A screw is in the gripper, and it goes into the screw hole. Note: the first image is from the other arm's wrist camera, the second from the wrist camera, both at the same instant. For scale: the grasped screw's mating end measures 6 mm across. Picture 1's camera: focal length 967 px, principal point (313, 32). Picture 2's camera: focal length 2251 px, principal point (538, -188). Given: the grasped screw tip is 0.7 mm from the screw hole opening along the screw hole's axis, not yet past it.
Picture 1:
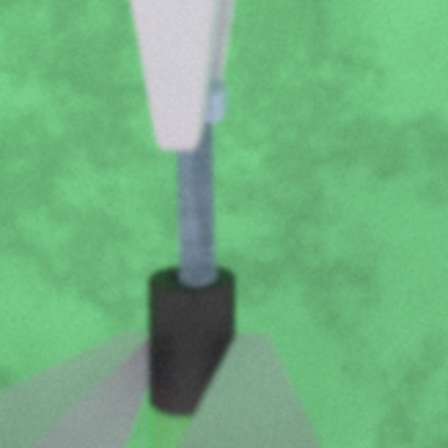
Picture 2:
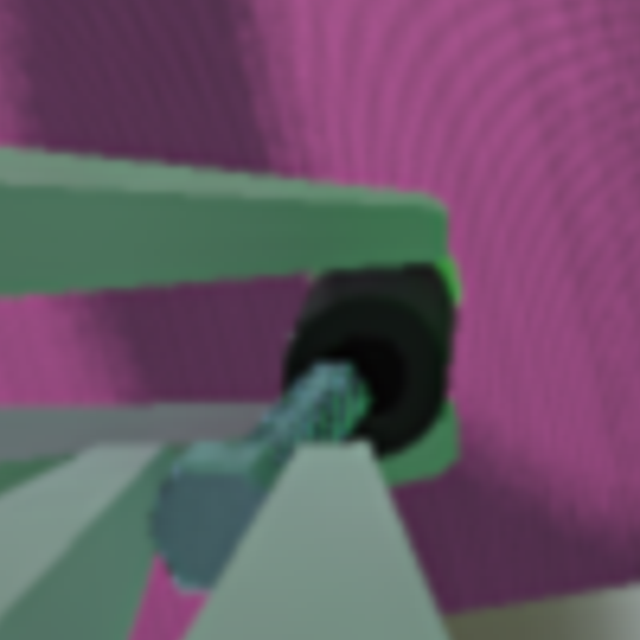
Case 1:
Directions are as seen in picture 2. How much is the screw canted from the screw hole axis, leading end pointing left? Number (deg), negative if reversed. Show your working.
Leading end at (333, 396)
30 mm back along its center line: (221, 519)
If it were straight, that would be at (299, 517)
The difference has a component of 75.5 px left
At about 14.1 px/mm, that's 75.5 / 14.1 = 5.4 mm
Its tail end leans asin(5.4 / 30) = 10° that way, so its leading end points right
Answer: -10
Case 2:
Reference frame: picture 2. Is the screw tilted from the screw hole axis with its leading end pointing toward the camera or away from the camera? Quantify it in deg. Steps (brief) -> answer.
Leading end at (333, 396)
30 mm back along its center line: (221, 519)
If it were straight, that would be at (299, 517)
The difference has a component of 24.3 px away from the camera
At about 13.98 px/mm, that's 24.3 / 13.98 = 1.7 mm
Its tail end leans asin(1.7 / 30) = 3° that way, so its leading end points toward the camera
Answer: 3° toward
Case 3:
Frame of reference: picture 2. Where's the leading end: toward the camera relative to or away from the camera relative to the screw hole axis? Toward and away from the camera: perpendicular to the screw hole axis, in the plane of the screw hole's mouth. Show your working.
Picture 2: leading end at (333, 396), screw hole at (365, 378)
Picture 1: leading end at (197, 276), screw hole at (192, 275)
Let g be the gap along the axis, d the offset away from picture 2's camera, and s the offset to the right in picture 2
s ≈ -2.2 mm
In picture 2 it looks 2.0 mm out along the axis: 0.28 g + 0.96 d + 0.02 s = 2.0
In picture 1 it looks -0.2 mm out along the axis: 0.96 g - 0.12 d + 0.26 s = -0.2
Solving: g = 0.6 mm, d = 1.9 mm
Answer: Away
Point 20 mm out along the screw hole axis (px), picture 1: (192, 153)
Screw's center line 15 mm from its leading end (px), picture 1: (195, 189)
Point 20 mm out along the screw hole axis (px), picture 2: (347, 451)
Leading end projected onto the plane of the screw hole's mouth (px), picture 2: (334, 394)
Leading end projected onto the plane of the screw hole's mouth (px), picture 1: (197, 280)
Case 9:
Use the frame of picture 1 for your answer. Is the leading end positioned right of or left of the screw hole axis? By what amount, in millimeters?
0.9 mm right
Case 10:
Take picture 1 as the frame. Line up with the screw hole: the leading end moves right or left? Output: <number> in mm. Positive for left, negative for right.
+0.9
